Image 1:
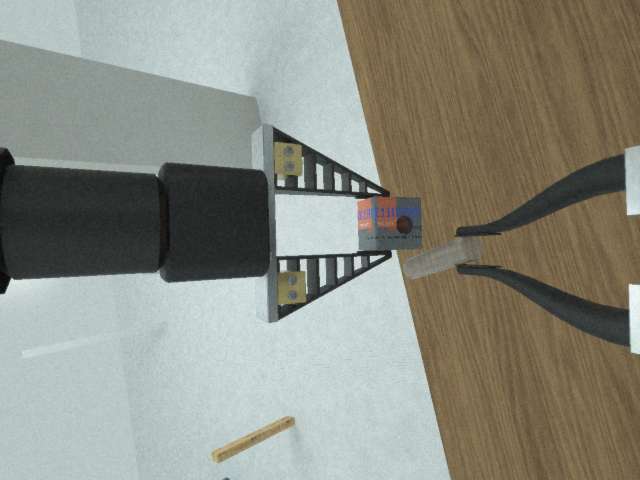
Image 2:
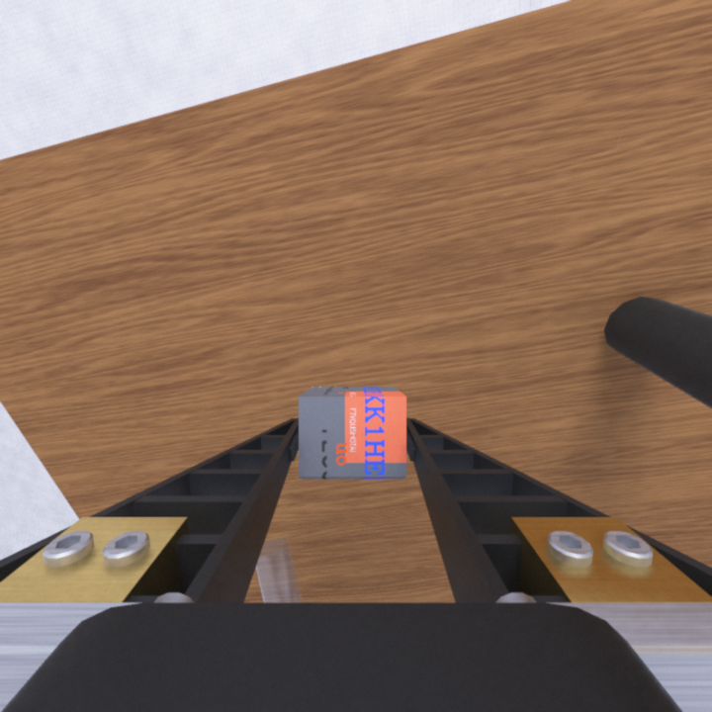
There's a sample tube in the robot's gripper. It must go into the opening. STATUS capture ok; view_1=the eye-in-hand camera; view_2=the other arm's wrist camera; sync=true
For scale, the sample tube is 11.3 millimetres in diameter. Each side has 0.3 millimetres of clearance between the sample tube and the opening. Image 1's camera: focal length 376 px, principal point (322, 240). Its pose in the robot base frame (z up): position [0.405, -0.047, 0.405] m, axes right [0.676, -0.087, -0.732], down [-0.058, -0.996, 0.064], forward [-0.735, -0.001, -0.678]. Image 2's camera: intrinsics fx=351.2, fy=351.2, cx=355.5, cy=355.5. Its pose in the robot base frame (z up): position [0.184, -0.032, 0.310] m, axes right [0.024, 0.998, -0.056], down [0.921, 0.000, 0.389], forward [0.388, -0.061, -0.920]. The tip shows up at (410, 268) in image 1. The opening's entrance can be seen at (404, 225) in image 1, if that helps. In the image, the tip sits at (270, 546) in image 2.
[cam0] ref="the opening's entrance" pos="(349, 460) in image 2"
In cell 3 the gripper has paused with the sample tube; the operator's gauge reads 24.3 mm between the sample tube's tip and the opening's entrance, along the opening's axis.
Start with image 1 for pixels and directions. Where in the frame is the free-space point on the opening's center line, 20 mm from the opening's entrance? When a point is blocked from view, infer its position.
(423, 222)
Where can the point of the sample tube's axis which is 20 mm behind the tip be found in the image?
(432, 261)
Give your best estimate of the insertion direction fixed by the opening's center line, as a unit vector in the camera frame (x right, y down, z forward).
[-0.34, 0.03, 0.94]
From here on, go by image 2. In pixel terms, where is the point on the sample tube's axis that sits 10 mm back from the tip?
(277, 576)
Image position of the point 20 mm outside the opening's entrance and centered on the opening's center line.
(349, 516)
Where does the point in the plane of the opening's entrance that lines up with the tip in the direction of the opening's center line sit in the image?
(270, 472)
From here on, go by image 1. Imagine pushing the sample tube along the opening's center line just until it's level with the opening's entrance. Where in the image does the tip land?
(388, 267)
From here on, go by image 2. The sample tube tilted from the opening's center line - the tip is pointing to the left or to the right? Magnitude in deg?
13° left
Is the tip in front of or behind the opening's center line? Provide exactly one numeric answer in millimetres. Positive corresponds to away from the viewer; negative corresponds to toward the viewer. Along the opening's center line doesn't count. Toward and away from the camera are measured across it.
-9.1
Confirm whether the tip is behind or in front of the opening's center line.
in front
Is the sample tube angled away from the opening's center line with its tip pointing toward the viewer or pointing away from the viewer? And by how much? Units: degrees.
2° away
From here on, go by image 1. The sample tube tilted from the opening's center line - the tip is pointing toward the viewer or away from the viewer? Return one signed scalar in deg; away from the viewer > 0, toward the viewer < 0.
0
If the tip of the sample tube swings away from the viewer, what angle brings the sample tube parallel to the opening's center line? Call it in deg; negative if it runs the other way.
0
